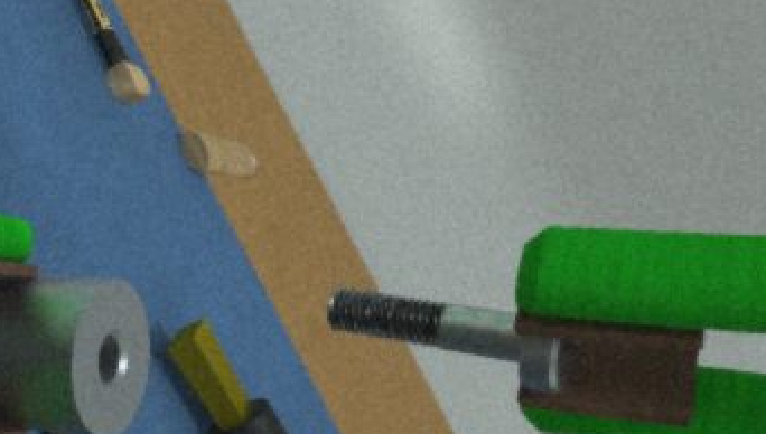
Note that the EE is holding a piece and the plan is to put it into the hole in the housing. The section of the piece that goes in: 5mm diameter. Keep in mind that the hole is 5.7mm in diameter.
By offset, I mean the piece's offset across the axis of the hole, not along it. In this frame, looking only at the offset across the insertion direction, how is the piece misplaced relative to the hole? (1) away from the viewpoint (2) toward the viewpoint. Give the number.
1
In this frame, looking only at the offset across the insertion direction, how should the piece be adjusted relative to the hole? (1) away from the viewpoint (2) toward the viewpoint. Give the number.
2
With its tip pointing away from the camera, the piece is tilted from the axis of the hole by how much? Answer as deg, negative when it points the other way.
6
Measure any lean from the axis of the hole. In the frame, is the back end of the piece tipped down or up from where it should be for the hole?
down
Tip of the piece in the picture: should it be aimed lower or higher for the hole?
lower
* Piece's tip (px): [336, 308]
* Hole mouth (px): [113, 359]
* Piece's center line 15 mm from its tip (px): [473, 330]
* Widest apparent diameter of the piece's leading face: 44 px
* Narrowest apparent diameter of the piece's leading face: 17 px
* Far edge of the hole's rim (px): [124, 359]
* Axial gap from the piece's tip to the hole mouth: 24 mm
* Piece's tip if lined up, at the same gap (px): [315, 376]
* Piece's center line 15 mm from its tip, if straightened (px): [479, 315]
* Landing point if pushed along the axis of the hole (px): [140, 298]
